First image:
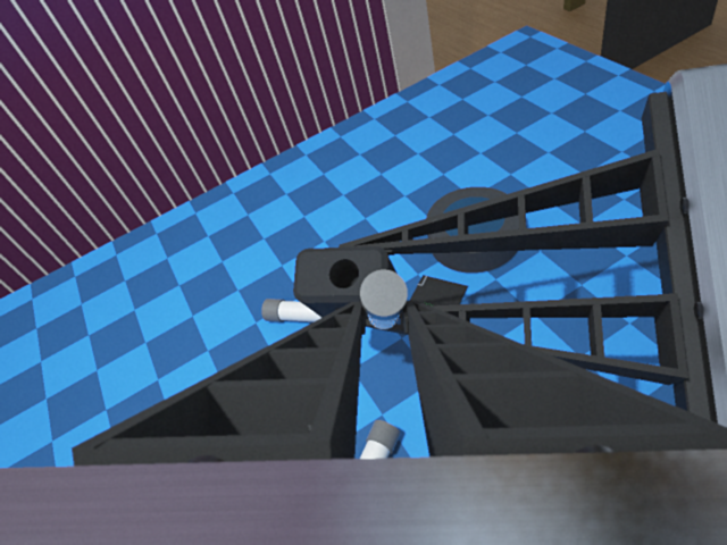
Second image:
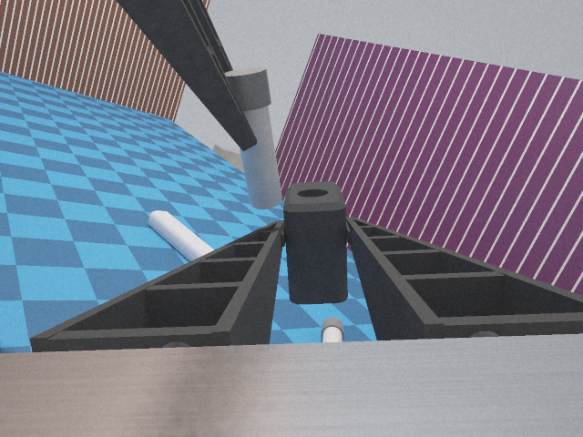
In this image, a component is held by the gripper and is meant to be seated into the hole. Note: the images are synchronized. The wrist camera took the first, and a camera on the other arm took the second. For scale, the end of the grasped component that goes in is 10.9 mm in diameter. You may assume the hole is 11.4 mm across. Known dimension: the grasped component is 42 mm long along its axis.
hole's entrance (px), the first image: (344,273)
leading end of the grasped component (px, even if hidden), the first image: (383,314)
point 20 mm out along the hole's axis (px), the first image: (329,257)
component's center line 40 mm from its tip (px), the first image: (383,294)
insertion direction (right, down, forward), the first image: [0.20, 0.28, 0.94]
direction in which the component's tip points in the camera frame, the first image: [0.04, 0.22, 0.98]
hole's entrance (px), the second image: (312,193)
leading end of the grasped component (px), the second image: (266,202)
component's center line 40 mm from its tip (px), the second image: (245,79)
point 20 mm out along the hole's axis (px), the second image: (310,138)
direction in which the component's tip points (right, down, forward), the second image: [0.12, 0.88, 0.46]
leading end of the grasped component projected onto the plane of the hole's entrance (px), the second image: (266,206)
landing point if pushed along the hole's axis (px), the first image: (384,315)
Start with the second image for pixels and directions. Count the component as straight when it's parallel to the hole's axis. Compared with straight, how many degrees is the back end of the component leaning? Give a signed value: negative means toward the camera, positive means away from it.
-10°
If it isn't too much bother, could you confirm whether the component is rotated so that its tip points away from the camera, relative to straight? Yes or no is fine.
Yes
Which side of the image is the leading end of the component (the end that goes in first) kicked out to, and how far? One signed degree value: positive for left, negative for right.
-4°
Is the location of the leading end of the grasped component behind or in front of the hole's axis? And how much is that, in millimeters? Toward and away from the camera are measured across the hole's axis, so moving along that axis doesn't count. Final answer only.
in front, 14.8 mm
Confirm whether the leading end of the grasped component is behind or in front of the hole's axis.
in front
